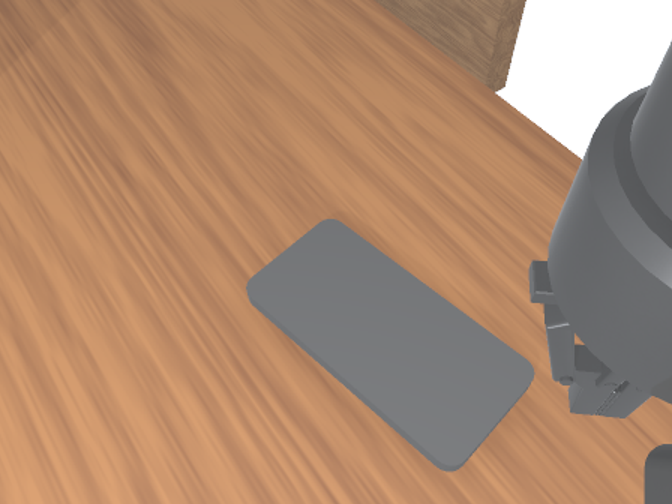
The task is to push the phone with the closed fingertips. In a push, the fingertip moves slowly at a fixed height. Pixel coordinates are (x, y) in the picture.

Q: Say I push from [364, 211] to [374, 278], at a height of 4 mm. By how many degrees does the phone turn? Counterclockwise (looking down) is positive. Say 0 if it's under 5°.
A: 15
